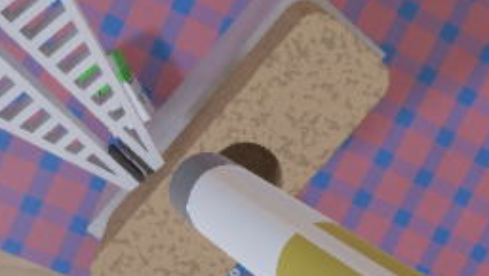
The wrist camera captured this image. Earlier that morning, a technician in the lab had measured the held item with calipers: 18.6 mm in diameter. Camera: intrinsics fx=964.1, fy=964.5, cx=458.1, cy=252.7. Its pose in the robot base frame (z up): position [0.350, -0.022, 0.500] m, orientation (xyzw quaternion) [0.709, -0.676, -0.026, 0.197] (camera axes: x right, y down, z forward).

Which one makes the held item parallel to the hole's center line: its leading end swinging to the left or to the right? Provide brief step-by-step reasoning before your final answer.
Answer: Leading end at (204, 187)
50 mm back along its center line: (290, 246)
If it were straight, that would be at (200, 249)
The difference has a component of 90.1 px to the right
At about 4.96 px/mm, that's 90.1 / 4.96 = 18.2 mm
Its tail end leans asin(18.2 / 50) = 21° that way, so its leading end points to the left
Answer: right

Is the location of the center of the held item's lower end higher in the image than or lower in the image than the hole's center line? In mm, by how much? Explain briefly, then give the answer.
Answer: Leading end at (204, 187), hole at (246, 177)
Gap along the axis ≈ 79.5 mm
Pushed straight in, it lands at (207, 125)
Its miss has a component of 53.4 px toward the top of the picture
Scale that way ≈ 2.98 px/mm
Offset = 53.4 / 2.98 = 17.9 mm
Answer: higher, 17.9 mm

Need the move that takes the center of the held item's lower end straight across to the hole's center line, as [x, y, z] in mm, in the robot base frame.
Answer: [-16.9, -12.6, 0.0]

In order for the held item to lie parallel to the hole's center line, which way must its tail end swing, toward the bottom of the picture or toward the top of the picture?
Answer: up

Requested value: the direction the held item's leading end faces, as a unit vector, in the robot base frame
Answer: [0.01, 0.37, -0.93]
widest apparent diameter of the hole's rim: 74 px
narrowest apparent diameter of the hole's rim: 69 px
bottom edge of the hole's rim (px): (248, 211)
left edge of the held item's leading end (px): (171, 192)
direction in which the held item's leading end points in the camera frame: [-0.57, -0.30, 0.77]
